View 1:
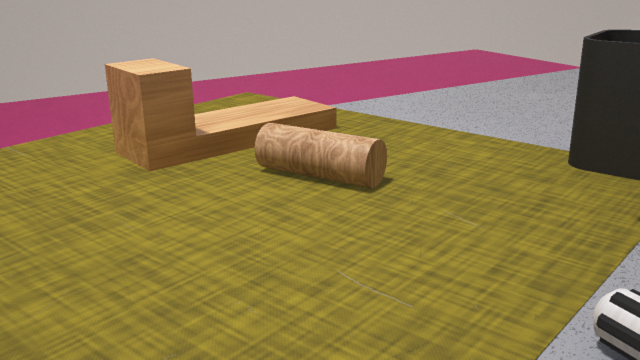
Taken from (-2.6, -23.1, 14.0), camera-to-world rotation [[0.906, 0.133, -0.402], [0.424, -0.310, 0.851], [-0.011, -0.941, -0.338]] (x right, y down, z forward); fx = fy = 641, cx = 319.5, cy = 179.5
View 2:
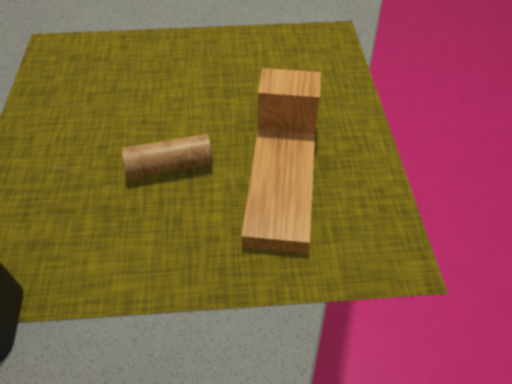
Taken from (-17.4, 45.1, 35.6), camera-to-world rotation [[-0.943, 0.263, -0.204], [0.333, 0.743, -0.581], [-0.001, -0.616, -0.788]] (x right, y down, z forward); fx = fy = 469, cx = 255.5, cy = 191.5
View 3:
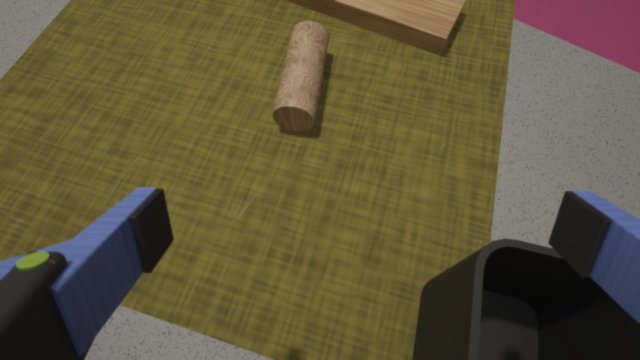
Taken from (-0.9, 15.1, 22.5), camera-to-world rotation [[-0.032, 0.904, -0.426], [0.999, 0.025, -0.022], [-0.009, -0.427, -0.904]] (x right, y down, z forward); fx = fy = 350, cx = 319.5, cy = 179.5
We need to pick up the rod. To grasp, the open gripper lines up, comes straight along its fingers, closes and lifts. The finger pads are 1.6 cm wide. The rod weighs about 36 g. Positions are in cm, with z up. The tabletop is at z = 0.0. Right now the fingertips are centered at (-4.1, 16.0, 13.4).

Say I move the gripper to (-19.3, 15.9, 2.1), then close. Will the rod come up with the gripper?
Yes

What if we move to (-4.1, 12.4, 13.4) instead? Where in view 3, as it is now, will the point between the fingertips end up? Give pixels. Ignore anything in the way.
(228, 212)

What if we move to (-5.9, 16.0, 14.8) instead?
(363, 131)

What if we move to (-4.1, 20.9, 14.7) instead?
(574, 202)

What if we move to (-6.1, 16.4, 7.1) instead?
(354, 222)
